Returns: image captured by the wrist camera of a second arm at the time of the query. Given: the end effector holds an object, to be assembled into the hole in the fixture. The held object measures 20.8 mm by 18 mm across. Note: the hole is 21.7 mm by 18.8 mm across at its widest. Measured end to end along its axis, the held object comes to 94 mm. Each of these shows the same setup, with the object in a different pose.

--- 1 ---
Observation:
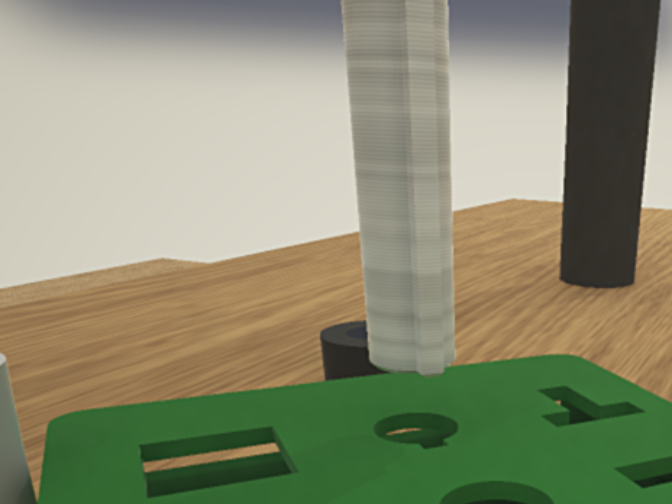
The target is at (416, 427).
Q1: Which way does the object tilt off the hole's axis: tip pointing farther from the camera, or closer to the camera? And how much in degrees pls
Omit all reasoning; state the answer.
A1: 0°
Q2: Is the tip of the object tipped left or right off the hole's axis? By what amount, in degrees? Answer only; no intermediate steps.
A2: 0°
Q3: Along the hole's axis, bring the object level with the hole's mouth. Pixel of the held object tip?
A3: (416, 427)

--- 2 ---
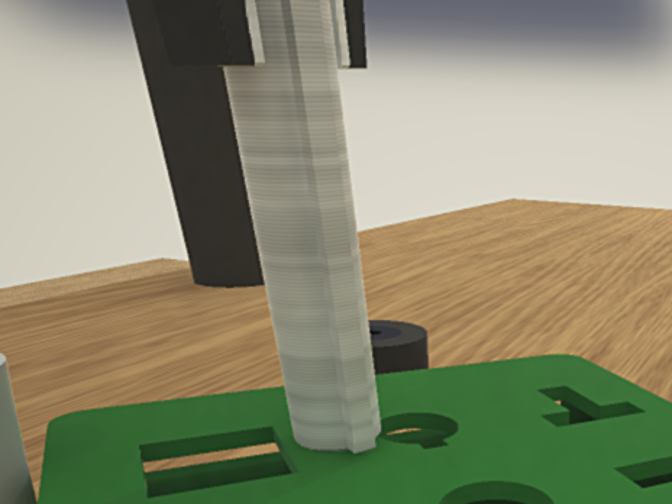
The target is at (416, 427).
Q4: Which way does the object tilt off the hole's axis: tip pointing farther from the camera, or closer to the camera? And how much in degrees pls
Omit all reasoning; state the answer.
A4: 2° farther
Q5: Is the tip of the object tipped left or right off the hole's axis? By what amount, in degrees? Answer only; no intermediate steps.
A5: 2° right
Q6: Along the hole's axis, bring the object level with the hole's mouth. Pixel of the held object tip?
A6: (339, 438)
